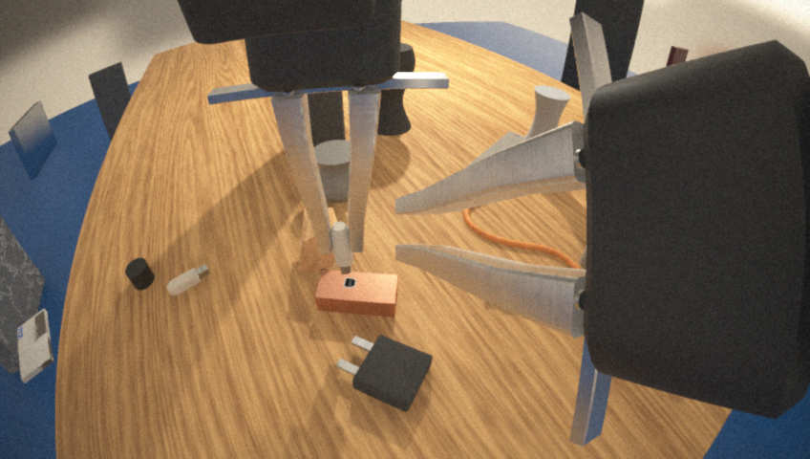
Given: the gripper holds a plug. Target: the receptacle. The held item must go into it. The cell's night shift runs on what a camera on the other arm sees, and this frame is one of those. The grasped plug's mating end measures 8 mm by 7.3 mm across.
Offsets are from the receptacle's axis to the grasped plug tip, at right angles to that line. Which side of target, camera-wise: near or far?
Near.
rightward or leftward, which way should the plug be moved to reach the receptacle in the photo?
rightward
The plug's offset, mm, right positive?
-1.6 mm
